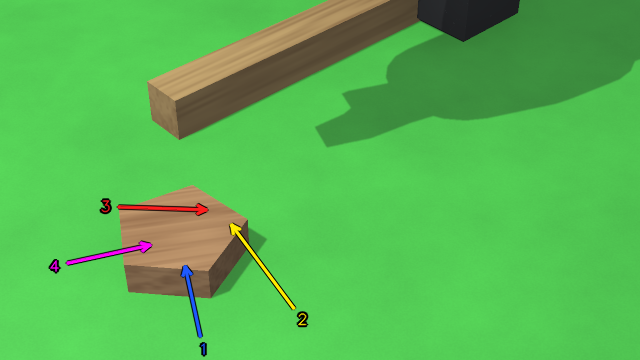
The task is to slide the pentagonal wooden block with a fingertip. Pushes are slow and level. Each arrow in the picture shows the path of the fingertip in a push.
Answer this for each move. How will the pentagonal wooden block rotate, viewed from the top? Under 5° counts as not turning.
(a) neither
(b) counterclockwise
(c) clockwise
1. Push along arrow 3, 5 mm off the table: c
